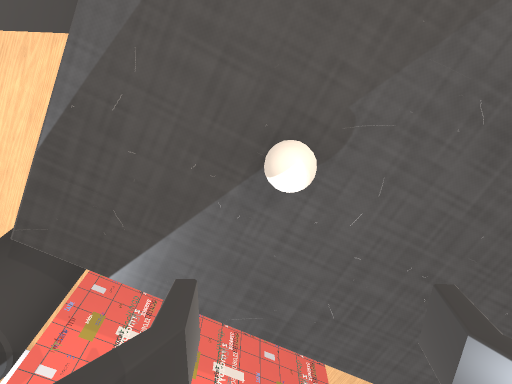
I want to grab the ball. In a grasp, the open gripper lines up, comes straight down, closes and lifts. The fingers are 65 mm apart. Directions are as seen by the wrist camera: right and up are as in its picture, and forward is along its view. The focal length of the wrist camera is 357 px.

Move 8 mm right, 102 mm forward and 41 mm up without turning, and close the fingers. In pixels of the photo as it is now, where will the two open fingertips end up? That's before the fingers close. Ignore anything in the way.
[241, 180] and [355, 182]

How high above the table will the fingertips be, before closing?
38 mm

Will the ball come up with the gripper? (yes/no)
no

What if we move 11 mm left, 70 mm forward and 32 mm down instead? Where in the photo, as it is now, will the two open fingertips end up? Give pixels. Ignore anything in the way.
[198, 329] and [333, 331]

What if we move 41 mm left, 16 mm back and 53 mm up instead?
[18, 111] and [288, 117]

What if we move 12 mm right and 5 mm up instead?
[240, 294] and [467, 299]

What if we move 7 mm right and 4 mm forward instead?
[226, 306] and [443, 310]

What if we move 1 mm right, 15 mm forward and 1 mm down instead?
[207, 297] and [405, 301]

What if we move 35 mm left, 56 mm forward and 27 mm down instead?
[139, 330] and [285, 333]
